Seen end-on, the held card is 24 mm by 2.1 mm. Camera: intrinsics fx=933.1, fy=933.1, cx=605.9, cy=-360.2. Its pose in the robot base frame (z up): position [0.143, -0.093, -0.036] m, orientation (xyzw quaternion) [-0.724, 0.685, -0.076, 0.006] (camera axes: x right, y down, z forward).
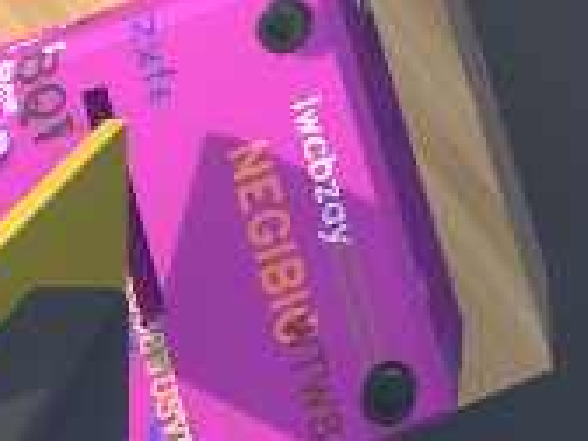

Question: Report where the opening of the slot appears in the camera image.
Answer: [124, 205]
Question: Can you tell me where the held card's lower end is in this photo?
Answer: [118, 237]
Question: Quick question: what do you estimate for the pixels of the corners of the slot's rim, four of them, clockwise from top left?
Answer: [81, 93], [106, 84], [169, 319], [144, 328]
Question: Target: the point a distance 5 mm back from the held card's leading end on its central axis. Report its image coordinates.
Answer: [91, 271]
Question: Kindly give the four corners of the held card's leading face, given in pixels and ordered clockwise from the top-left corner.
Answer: [108, 117], [129, 117], [129, 357], [108, 357]
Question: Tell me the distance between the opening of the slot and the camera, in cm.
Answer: 12.3 cm
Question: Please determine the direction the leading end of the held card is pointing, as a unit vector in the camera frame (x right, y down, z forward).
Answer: [0.00, 0.00, 1.00]
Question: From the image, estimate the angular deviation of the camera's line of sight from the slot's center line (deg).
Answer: 30°
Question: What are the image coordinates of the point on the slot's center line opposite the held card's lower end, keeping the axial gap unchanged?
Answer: [112, 219]
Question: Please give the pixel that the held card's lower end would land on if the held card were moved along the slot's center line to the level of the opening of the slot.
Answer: [130, 222]
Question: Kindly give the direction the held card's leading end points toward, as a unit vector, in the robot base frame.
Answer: [0.12, -0.10, -0.99]
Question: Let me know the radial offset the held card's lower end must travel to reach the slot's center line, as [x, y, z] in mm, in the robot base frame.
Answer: [1.7, 0.8, 0.0]
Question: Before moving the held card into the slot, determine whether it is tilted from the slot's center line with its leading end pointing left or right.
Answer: Right
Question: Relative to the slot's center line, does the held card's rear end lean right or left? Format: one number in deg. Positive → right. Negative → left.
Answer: -6
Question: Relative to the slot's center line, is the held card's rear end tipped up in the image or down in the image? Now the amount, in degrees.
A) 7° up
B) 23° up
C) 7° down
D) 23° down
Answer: C
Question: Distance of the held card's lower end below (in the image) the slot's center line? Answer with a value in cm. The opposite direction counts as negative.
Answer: 0.17
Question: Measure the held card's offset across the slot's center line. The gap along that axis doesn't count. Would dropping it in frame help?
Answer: No
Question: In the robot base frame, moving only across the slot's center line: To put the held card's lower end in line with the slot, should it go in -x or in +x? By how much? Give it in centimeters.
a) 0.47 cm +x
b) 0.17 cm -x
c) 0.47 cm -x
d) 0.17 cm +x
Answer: d
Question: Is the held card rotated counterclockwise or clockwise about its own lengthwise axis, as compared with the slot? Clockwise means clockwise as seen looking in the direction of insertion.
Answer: Clockwise
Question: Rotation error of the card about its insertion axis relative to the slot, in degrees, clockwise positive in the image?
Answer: +18
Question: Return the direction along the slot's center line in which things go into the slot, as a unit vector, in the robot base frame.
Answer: [0.00, 0.00, -1.00]
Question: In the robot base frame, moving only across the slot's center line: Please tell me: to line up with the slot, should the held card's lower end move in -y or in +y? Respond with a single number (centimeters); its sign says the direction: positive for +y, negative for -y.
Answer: 0.08
